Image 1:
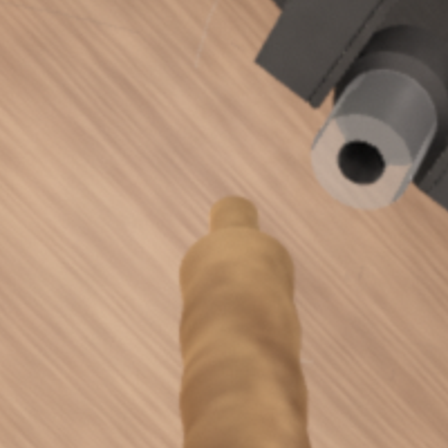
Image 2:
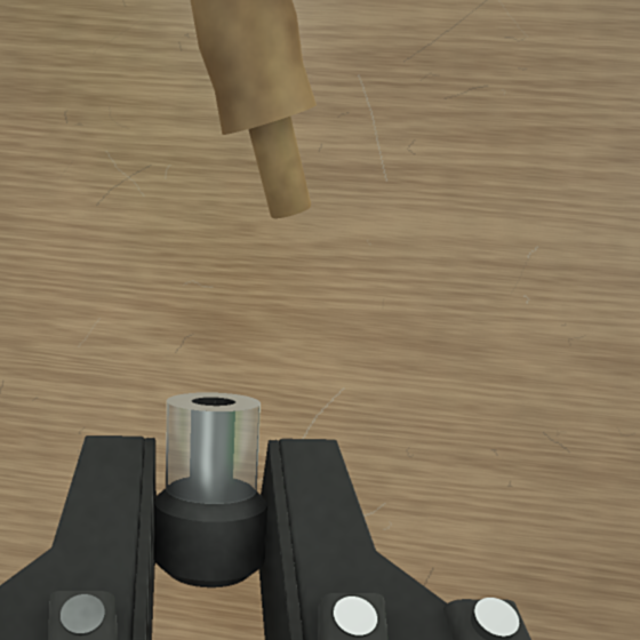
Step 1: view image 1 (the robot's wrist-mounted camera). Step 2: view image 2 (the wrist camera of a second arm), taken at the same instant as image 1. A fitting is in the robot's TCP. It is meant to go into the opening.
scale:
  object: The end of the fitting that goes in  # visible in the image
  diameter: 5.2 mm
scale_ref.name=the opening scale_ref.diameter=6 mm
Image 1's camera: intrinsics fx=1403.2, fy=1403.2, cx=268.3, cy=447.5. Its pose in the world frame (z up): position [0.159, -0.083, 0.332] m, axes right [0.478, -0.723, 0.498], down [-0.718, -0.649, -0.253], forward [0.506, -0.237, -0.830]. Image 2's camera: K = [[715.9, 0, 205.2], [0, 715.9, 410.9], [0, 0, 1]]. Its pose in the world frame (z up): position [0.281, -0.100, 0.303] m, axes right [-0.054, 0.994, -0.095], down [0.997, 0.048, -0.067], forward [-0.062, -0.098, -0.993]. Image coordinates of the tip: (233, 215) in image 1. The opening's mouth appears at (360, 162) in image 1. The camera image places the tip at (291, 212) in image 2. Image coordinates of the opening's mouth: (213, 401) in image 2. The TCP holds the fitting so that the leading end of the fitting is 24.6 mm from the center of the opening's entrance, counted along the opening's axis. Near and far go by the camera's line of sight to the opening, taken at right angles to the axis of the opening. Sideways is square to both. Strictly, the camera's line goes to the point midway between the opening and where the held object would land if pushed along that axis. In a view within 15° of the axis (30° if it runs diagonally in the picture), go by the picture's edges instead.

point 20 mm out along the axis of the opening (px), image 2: (218, 247)
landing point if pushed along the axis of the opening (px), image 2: (281, 404)
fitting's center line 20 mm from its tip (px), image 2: (249, 40)
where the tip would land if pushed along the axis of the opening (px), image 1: (304, 110)
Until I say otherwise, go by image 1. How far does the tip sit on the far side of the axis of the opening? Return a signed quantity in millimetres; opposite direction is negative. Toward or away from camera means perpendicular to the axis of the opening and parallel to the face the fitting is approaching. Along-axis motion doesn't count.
-1.8
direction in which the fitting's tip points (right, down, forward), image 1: [-0.05, -0.66, 0.75]
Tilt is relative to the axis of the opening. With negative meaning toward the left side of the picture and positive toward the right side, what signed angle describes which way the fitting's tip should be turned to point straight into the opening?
+19°
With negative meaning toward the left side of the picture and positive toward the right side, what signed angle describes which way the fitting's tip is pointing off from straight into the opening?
-19°
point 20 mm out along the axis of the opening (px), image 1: (310, 250)
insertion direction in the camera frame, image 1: [0.32, -0.62, 0.71]
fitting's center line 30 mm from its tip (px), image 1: (243, 397)
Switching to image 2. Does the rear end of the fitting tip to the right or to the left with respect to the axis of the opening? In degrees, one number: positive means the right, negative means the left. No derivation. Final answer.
-17
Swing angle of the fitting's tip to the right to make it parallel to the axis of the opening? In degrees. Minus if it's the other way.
-17
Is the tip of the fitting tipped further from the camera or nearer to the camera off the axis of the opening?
further
